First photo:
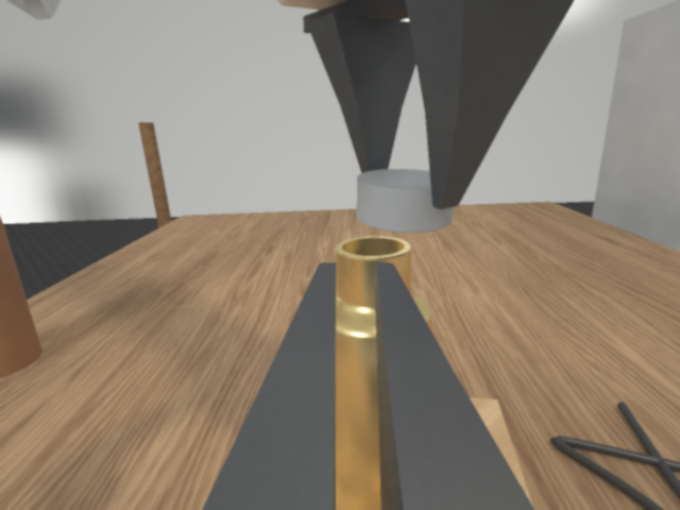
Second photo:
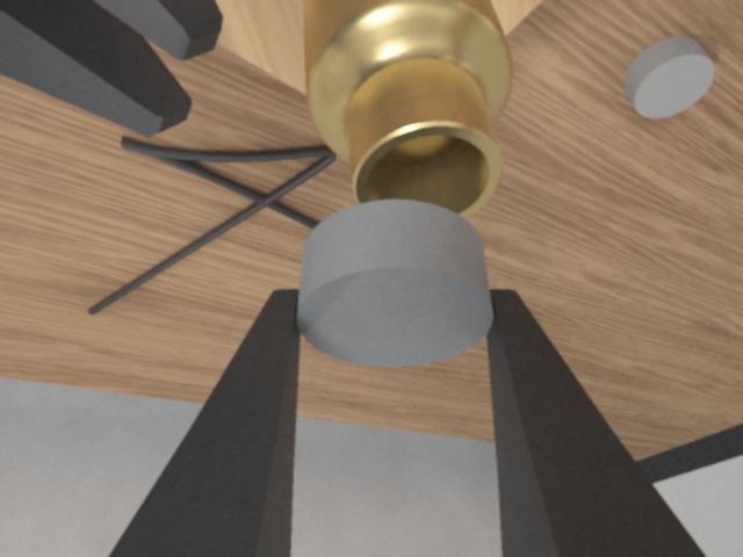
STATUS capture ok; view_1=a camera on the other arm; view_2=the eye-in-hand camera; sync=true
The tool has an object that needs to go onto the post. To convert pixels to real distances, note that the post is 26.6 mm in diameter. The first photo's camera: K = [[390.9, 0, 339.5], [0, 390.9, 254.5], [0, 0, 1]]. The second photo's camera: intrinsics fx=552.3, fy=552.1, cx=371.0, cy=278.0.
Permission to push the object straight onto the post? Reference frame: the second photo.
No. Tilt the object's tail end 5 deg right, pivoting on its leading end. Shift the object 0.0084 m right and 0.0063 m toward the camera. Then slide it straight on.
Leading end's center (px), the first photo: (403, 217)
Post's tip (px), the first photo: (373, 246)
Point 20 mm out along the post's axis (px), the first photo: (372, 188)
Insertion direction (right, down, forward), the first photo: [0.04, 0.95, 0.31]
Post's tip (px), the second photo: (427, 183)
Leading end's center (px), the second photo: (392, 259)
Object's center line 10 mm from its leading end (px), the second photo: (394, 308)
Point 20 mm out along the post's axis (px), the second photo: (447, 276)
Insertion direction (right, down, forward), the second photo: [-0.09, -0.82, 0.57]
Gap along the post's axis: 0.0104 m
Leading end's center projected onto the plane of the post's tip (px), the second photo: (386, 215)
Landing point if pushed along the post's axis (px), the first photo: (403, 247)
